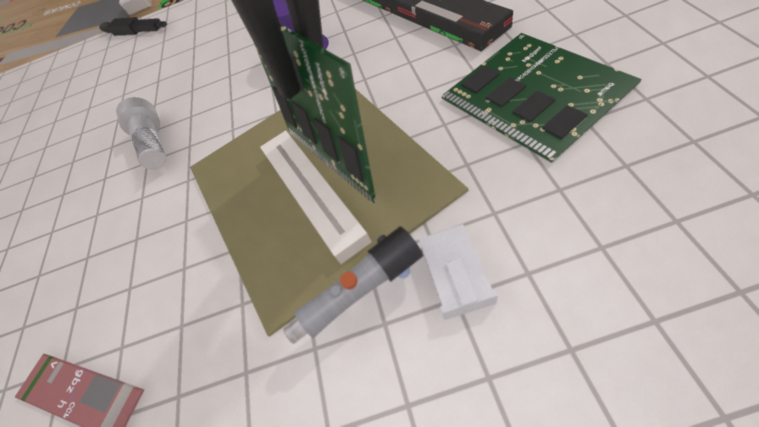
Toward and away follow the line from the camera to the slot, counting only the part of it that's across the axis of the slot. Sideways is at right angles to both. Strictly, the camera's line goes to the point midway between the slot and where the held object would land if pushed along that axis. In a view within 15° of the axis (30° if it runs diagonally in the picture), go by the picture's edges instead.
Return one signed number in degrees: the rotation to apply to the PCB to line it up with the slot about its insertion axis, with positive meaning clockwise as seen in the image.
8

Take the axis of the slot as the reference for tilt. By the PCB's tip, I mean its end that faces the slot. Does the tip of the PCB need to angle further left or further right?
Further right

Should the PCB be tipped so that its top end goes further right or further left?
left

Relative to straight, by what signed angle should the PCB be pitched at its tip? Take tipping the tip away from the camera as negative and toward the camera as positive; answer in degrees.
-2°

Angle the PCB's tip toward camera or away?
away

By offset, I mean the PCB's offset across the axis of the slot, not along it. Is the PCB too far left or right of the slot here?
right

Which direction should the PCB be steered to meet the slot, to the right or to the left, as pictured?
It should be steered to the left.

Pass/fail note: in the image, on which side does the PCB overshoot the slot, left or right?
Right

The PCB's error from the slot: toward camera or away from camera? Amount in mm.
Away from camera, 2 mm.
